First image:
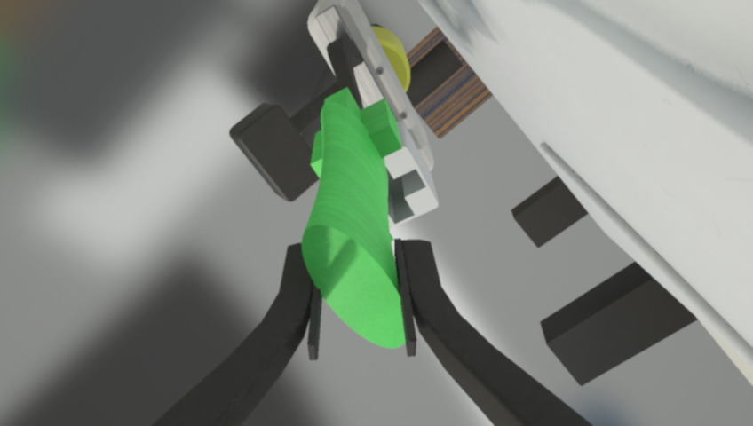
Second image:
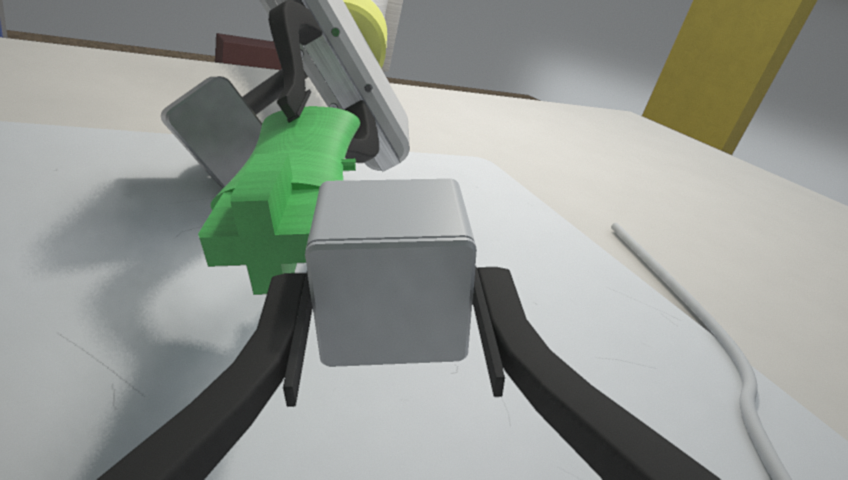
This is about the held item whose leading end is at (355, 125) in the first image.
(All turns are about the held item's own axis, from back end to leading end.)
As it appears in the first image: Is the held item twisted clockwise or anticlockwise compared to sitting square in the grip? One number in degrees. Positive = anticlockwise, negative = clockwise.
27
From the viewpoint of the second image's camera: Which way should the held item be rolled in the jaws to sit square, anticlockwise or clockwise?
Anticlockwise
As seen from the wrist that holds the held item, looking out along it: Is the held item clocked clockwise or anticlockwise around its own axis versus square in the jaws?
Anticlockwise
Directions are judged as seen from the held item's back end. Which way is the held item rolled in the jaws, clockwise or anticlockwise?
Anticlockwise
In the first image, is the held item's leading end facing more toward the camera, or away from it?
Away
